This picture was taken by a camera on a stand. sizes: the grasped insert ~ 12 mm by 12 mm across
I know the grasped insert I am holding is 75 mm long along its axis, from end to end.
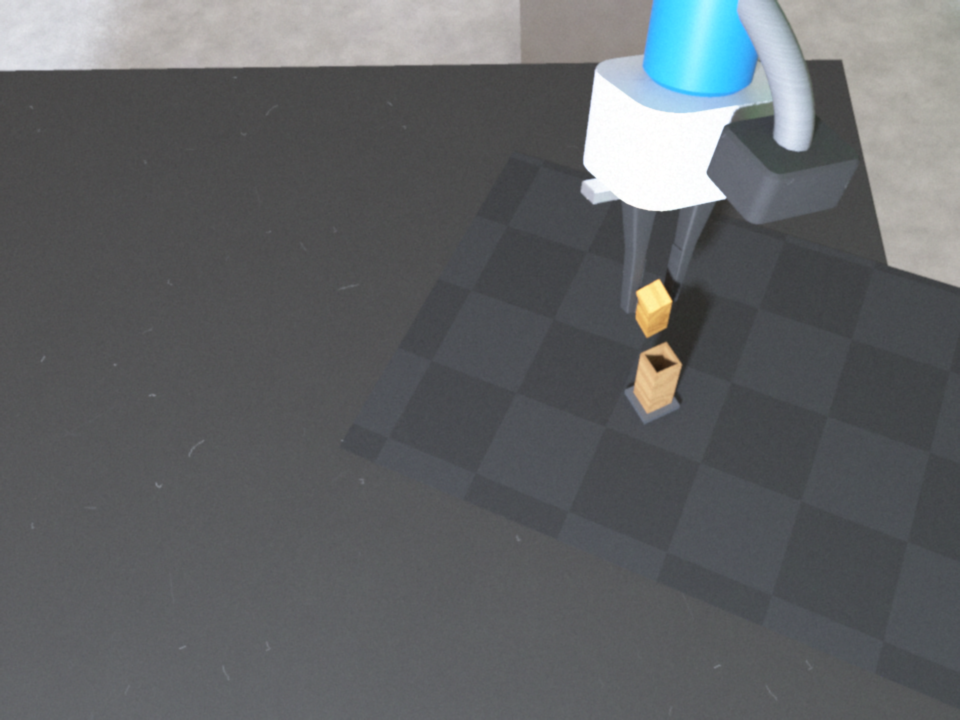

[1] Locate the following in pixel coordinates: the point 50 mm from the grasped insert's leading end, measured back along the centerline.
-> [653, 306]
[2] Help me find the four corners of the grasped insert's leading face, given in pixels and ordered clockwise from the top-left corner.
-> [636, 318], [655, 308], [666, 327], [646, 337]
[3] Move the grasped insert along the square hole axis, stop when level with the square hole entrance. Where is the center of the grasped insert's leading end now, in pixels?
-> [647, 341]
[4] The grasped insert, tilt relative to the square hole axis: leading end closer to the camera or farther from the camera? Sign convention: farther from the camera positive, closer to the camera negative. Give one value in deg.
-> 24.0
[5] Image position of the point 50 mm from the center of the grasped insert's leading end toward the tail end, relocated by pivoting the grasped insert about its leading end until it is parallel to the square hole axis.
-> [662, 268]
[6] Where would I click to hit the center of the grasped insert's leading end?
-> [651, 323]
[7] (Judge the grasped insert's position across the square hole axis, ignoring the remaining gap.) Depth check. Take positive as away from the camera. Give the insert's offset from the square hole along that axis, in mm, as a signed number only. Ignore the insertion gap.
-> +9.4
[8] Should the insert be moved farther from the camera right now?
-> No
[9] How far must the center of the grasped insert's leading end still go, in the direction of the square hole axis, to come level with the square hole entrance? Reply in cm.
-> 1.96 cm
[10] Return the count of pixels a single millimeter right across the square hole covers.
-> 1.8
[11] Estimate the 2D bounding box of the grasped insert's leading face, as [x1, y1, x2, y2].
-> [636, 308, 666, 337]
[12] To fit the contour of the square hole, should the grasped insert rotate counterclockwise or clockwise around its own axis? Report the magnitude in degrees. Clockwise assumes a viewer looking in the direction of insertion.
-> 0.0 degrees
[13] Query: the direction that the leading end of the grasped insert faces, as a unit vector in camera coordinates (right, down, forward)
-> [0.17, 0.12, 0.98]
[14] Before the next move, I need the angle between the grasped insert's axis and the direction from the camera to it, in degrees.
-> 9.6 degrees
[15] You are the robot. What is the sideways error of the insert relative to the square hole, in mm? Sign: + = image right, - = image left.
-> -9.3 mm
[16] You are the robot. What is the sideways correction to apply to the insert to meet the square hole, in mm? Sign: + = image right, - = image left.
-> +9.3 mm
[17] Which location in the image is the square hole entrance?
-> [661, 358]
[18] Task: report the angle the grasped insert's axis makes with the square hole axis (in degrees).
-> 24.0 degrees
